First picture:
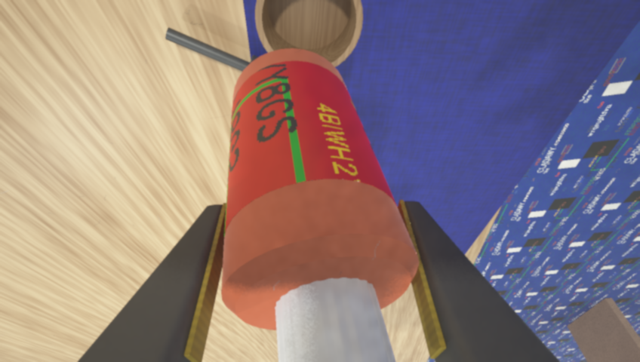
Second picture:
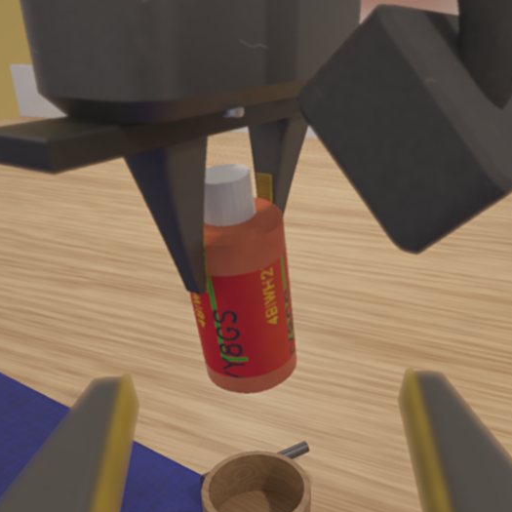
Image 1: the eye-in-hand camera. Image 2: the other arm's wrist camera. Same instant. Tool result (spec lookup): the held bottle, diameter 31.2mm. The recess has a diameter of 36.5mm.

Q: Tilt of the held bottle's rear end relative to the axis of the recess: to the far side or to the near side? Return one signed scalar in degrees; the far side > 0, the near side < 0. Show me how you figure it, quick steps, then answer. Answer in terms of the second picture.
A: If it were straight, the held bottle would be seen about 57° from end-on
It's seen about 52° from end-on
Its rear end leans 57 - 52 = 5° to the near side, so its leading end points to the far side
Answer: -5

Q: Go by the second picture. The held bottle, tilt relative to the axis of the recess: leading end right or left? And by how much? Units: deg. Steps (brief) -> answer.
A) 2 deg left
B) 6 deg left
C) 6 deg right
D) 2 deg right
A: Leading end at [252, 367]
50 mm back along its center line: [231, 235]
If it were straight, that would be at [248, 228]
The difference has a component of 16.8 px left
At about 3.37 px/mm, that's 16.8 / 3.37 = 5.0 mm
Its rear end leans asin(5.0 / 50) = 6° that way, so its leading end points right
Answer: C

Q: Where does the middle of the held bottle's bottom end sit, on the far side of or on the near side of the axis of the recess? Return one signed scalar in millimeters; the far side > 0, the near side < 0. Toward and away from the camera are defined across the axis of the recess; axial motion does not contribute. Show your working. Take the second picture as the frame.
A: The second picture: leading end at [252, 367], recess at [256, 487]
The first picture: leading end at [290, 100], recess at [309, 23]
Let g be the gap along the axis, d the offset away from the second picture's camera, and s the offset to the right in the second picture
s ≈ -0.1 mm
In the second picture it looks 40.0 mm out along the axis: 0.71 g + 0.71 d = 40.0
In the first picture it looks -5.5 mm across the axis (right is positive): -0.81 d - 0.58 s = -5.5
Solving: g = 49.5 mm, d = 6.9 mm
Answer: +6.9
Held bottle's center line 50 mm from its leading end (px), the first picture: [319, 262]
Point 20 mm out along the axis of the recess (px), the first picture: [309, 44]
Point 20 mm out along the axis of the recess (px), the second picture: [255, 446]
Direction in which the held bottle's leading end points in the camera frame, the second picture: [0.09, 0.81, 0.58]
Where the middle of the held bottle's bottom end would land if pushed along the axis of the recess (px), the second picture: [255, 474]
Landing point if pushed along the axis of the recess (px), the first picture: [295, 34]
